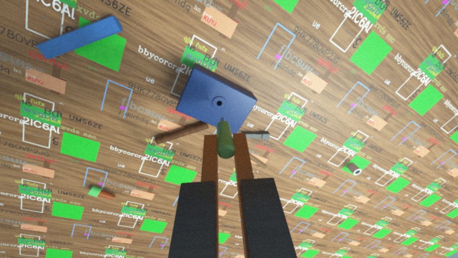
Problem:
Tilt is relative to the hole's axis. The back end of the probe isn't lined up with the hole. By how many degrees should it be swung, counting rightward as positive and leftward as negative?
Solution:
+2°
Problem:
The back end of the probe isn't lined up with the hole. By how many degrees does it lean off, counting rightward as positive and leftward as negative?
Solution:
-2°
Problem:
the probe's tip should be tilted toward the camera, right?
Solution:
yes
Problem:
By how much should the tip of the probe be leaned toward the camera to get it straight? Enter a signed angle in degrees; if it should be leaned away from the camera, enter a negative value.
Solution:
4°
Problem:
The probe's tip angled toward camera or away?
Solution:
away
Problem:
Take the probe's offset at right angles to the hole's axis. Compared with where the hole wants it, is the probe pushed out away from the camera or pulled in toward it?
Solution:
Pushed out
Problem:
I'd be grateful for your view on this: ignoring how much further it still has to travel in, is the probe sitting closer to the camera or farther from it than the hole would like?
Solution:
farther
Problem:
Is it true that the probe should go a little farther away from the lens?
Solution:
No
